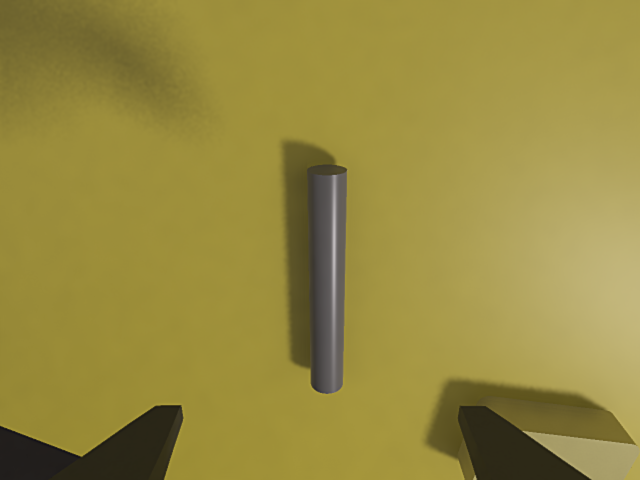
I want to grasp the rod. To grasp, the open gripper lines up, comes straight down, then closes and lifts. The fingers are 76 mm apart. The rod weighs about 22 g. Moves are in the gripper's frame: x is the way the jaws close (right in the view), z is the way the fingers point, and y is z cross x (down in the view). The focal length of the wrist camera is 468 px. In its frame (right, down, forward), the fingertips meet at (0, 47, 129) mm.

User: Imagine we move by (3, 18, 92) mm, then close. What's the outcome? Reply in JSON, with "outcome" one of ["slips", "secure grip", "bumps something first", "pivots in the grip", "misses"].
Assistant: {"outcome": "secure grip"}

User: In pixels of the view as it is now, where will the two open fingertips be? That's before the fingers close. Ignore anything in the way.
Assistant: (245, 295) and (407, 295)
